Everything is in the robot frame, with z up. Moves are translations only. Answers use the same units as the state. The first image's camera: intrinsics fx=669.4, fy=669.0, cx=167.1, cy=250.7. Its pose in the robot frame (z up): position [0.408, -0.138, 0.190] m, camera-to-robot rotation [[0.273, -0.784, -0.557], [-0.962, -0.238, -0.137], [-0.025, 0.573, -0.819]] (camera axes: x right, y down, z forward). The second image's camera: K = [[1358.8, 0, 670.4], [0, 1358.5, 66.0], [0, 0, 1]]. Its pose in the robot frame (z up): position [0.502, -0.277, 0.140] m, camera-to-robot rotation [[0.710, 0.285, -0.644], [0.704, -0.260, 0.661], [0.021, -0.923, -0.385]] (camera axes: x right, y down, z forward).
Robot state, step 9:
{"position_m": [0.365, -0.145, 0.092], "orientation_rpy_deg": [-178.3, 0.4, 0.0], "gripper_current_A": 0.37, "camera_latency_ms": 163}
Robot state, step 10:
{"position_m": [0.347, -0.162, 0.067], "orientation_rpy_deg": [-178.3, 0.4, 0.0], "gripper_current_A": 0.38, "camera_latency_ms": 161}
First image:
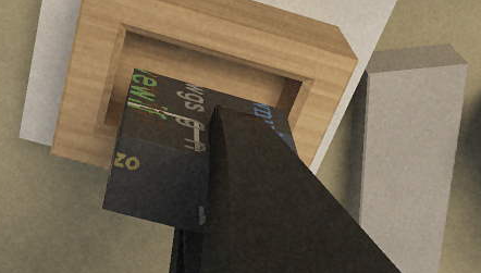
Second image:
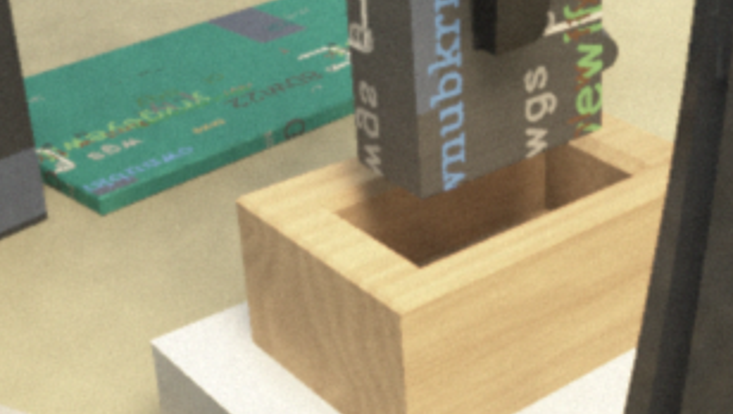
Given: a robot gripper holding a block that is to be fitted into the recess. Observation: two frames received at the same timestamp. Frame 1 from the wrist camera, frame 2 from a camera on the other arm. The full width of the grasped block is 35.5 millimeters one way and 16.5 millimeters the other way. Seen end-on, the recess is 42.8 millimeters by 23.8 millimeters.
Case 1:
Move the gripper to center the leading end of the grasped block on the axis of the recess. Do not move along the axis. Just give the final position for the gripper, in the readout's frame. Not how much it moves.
[0.348, -0.162, 0.067]
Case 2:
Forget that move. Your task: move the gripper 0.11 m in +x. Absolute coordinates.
[0.457, -0.162, 0.067]
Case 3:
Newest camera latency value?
161 ms
